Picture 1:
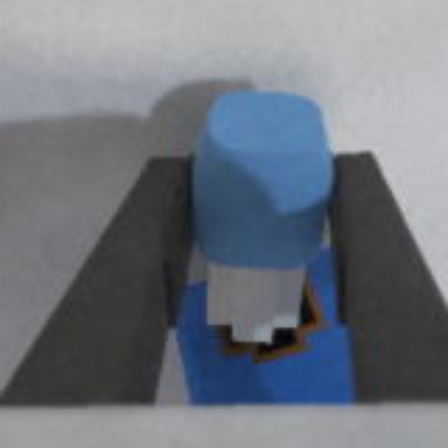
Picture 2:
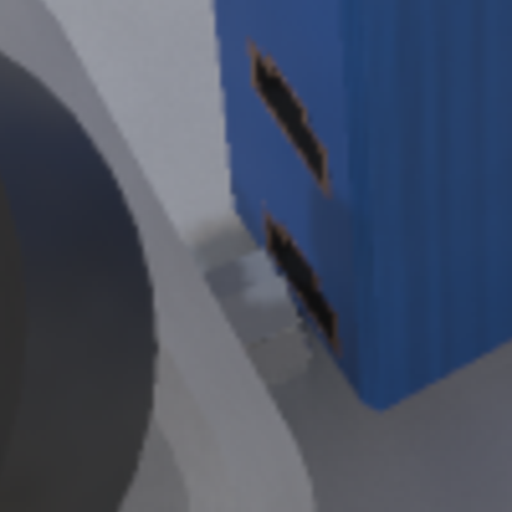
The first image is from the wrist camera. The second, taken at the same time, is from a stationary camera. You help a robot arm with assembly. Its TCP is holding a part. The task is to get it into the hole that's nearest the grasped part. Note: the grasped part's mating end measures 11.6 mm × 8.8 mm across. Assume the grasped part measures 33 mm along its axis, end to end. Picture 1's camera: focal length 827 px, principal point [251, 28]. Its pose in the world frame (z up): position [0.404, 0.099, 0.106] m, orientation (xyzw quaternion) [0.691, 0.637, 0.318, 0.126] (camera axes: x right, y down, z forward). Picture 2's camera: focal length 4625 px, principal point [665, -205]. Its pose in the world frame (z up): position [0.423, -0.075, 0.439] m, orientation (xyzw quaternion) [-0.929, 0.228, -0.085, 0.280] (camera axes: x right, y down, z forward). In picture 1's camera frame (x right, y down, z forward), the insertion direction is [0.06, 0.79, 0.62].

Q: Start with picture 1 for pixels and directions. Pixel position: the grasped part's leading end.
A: [252, 305]
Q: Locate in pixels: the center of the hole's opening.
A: [266, 313]
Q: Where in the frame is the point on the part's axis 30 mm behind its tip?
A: [264, 142]
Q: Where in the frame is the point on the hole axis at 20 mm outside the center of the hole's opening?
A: [258, 217]
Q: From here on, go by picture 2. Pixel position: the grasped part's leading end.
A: [287, 309]
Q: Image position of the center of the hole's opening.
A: [301, 281]
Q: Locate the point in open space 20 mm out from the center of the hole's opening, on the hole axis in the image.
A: [118, 380]
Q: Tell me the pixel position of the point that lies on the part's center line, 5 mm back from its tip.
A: [239, 329]
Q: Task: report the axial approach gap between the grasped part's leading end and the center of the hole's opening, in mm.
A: 3 mm
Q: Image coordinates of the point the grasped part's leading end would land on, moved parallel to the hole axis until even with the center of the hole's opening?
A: [311, 296]
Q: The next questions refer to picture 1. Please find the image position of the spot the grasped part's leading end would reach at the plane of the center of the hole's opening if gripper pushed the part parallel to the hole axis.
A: [253, 316]
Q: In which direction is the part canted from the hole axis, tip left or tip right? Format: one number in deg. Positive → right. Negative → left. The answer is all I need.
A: -6.2
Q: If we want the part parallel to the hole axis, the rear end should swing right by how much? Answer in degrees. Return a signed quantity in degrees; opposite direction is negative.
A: -6.2
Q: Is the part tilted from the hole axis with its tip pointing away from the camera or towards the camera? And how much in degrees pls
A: towards, 0.8°
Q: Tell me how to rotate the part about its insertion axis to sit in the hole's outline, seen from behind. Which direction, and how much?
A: Counterclockwise, 17.5 degrees
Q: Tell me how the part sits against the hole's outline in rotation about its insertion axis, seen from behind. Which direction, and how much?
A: Clockwise, 17.5 degrees
